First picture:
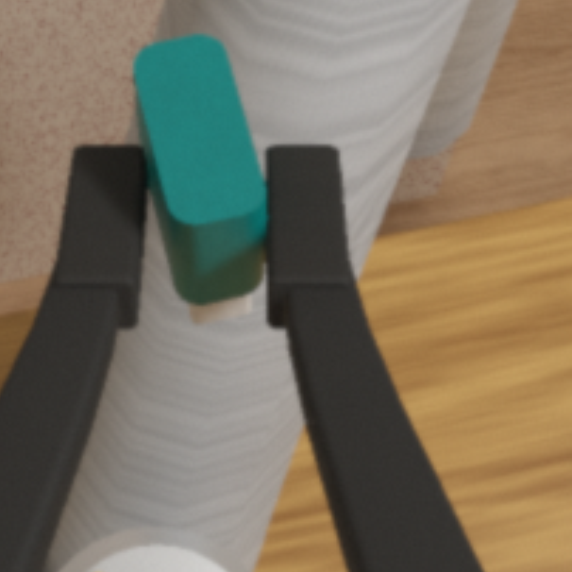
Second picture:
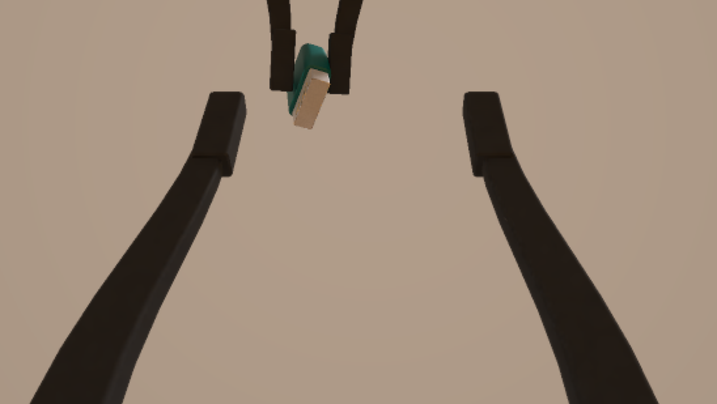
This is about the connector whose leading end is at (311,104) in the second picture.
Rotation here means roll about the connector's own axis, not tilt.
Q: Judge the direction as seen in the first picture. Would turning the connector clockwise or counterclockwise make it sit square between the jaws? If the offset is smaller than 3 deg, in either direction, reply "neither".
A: Clockwise
